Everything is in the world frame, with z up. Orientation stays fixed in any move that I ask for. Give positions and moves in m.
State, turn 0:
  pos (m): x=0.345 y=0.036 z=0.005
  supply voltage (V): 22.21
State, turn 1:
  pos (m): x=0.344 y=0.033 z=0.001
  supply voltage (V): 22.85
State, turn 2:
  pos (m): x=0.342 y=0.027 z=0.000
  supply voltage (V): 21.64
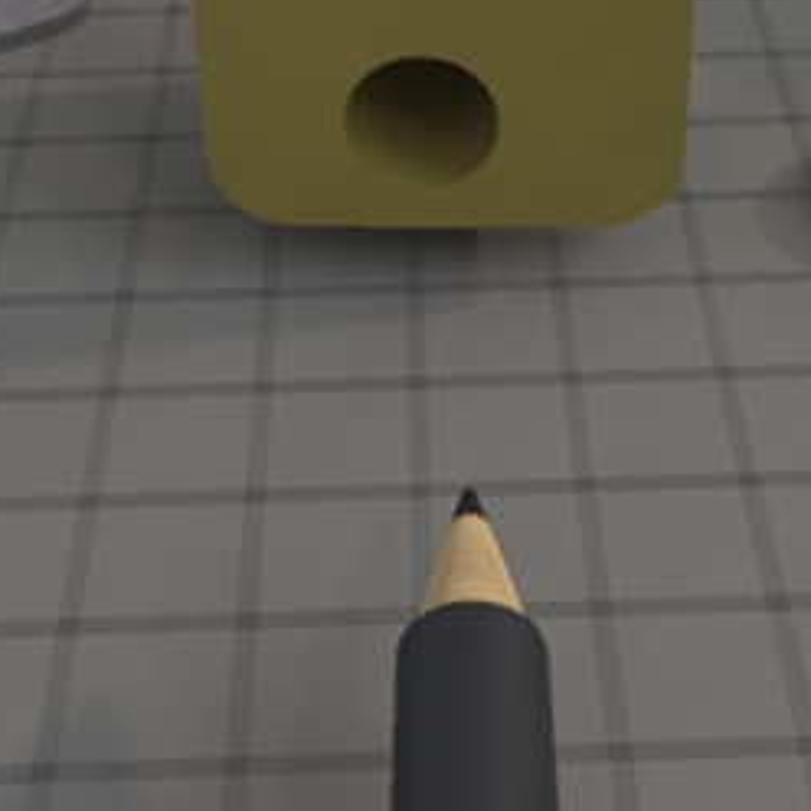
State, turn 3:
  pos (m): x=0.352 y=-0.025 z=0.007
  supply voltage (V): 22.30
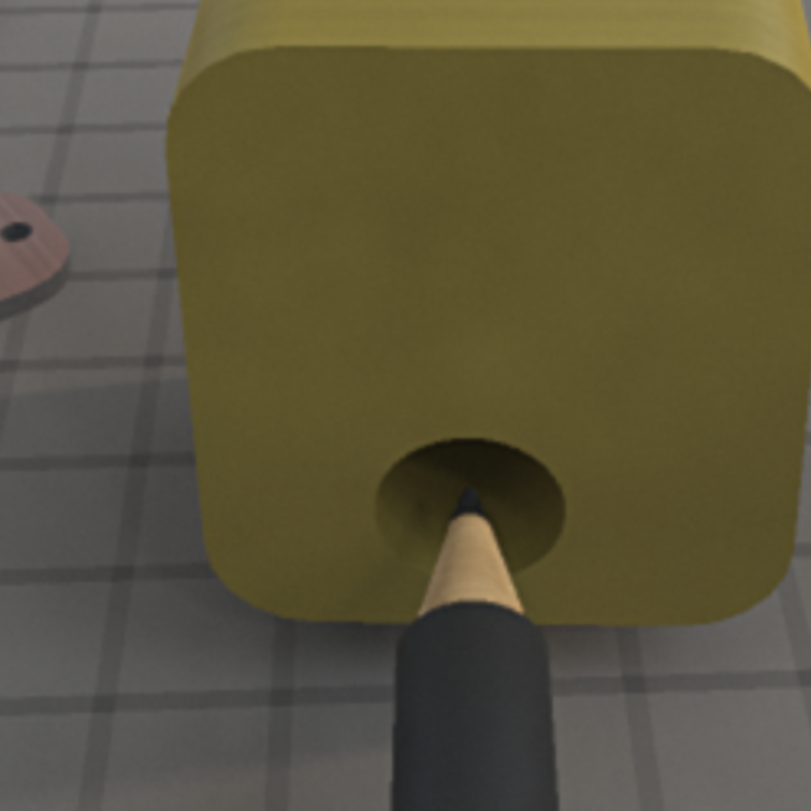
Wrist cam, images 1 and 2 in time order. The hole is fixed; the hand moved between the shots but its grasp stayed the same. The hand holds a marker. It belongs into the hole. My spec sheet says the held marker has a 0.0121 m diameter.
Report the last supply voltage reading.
22.30 V

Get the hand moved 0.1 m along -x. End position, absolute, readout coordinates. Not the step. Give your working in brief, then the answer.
Now at x=0.352 y=-0.025 z=0.007
Move by x=-0.100 y=0.000 z=0.000
x: 0.352 - 0.100 = 0.252
y: -0.025 + 0.000 = -0.025
z: 0.007 + 0.000 = 0.007
Final answer: x=0.252 y=-0.025 z=0.007

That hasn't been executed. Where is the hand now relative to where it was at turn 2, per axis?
x=0.010 y=-0.052 z=0.007
